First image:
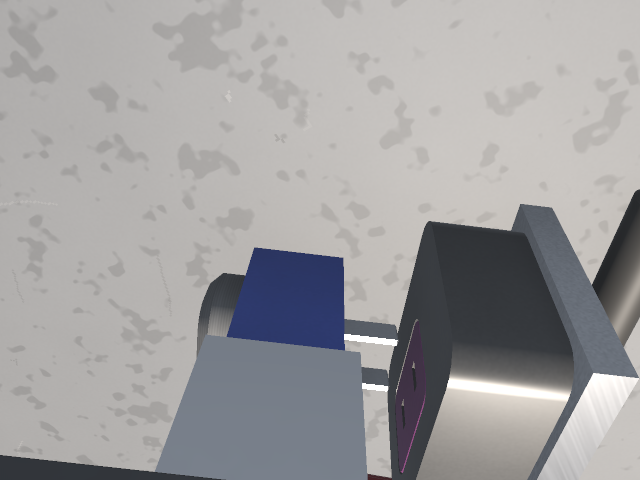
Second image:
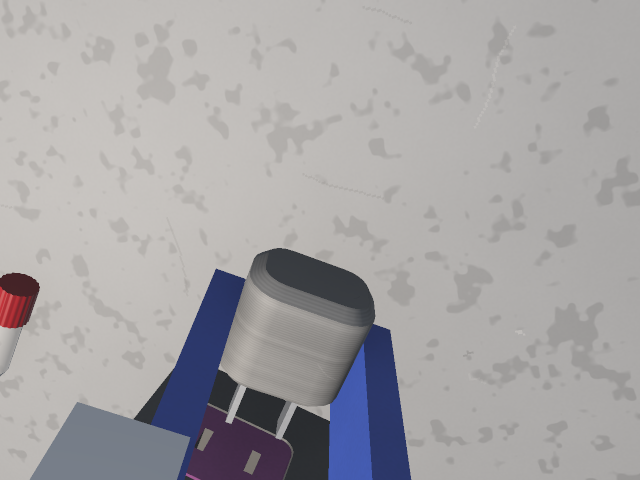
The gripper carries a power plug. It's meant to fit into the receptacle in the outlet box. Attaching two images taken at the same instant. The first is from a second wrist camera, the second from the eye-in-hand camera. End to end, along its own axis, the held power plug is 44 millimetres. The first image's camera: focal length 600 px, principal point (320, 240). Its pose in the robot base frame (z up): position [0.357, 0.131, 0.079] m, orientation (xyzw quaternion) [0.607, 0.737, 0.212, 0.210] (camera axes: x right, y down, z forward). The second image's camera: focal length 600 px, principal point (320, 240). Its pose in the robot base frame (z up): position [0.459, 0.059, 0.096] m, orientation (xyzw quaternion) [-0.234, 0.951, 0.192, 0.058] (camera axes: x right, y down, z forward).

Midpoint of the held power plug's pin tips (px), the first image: (392, 358)
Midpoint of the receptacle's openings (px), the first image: (408, 396)
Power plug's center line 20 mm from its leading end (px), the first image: (306, 348)
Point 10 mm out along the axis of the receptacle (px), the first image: (364, 390)
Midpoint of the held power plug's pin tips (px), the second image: (254, 423)
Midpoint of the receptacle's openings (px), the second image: (228, 450)
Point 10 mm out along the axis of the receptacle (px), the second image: (241, 419)
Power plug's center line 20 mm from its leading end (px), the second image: (281, 360)
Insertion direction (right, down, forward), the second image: [-0.36, 0.85, 0.39]
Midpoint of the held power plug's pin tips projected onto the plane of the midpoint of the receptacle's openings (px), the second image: (249, 433)
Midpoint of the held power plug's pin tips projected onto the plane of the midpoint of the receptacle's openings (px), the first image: (408, 360)
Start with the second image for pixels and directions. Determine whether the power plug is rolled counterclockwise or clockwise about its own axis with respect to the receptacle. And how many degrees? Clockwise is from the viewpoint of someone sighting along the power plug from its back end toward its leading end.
11° counterclockwise
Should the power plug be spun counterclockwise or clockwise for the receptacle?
Clockwise
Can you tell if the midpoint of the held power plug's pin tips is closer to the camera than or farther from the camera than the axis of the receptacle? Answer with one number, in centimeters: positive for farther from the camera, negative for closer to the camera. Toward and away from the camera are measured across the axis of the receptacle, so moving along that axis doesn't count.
0.8
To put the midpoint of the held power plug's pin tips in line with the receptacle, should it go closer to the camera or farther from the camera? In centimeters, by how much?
0.8 cm closer
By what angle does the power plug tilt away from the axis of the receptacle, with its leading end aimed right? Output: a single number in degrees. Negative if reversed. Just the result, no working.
0
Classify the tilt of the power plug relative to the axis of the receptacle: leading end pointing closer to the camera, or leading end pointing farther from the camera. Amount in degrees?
0°
